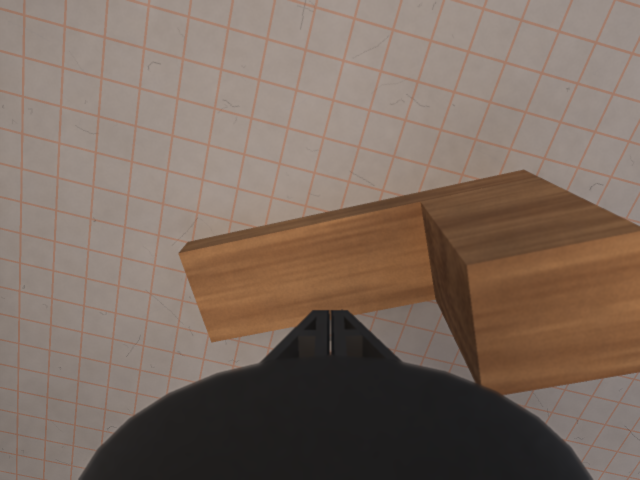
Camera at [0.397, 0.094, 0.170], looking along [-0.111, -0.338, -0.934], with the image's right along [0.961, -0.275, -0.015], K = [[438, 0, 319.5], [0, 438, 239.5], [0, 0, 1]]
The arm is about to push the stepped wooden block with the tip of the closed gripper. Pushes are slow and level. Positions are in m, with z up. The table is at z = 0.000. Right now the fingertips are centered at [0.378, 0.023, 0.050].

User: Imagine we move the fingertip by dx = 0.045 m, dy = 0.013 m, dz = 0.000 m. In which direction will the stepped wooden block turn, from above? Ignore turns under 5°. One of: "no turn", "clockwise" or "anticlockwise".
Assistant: clockwise
